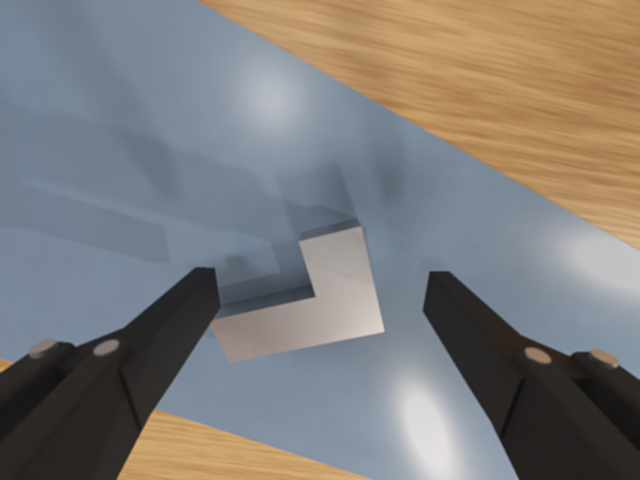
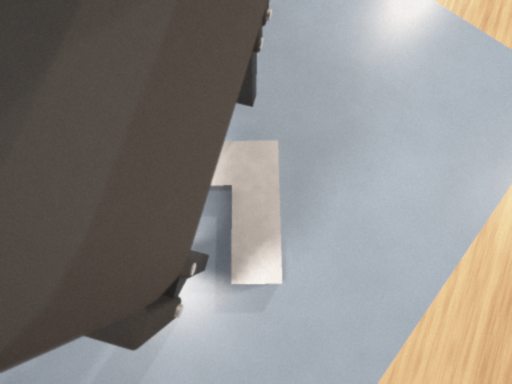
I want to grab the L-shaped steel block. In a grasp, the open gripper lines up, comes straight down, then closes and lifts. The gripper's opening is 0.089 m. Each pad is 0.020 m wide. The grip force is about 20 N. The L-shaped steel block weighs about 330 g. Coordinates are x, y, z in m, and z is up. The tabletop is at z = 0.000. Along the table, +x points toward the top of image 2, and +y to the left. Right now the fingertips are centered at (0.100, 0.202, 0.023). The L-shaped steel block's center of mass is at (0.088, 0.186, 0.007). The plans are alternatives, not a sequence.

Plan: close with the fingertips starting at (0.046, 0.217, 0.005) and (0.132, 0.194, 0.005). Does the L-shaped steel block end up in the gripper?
Yes

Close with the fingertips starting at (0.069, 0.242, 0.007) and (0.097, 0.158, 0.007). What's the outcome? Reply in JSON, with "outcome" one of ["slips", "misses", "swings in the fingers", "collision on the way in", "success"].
{"outcome": "success"}

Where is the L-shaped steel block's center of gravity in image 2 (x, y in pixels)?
(243, 198)

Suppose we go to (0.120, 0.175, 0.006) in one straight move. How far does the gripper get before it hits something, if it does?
About 0.022 m

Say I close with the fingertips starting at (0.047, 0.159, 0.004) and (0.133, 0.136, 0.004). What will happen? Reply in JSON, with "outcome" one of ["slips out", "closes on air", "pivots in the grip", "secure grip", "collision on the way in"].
{"outcome": "collision on the way in"}

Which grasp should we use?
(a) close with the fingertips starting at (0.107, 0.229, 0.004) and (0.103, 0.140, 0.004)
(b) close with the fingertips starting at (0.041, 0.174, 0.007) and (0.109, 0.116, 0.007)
(a)

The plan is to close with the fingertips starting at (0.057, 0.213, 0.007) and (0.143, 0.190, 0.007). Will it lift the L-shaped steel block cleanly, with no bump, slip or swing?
Yes.

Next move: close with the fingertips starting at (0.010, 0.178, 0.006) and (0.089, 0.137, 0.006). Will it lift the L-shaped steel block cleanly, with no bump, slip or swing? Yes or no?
No

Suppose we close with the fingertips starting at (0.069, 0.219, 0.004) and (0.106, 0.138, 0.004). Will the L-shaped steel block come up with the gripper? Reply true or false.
true

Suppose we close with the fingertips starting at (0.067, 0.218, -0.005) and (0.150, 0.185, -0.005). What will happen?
A finger hits the table on the way in.

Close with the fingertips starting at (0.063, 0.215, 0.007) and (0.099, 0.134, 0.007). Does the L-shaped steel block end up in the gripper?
Yes
